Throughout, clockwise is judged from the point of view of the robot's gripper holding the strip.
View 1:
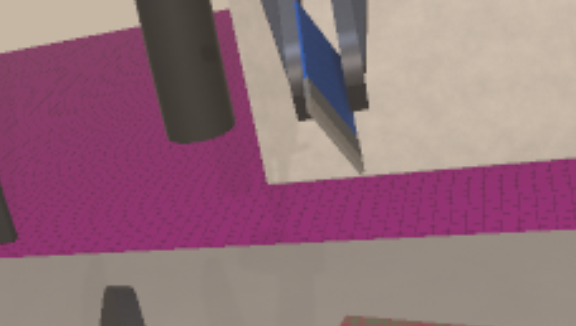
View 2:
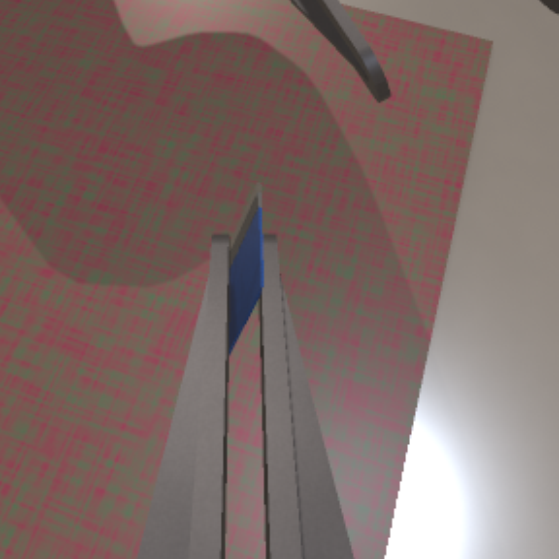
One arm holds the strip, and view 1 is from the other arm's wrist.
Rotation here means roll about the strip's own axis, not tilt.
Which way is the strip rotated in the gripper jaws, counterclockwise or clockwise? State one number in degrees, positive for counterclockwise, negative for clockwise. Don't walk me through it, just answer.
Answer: -20
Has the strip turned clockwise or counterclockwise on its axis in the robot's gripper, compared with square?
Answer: Clockwise
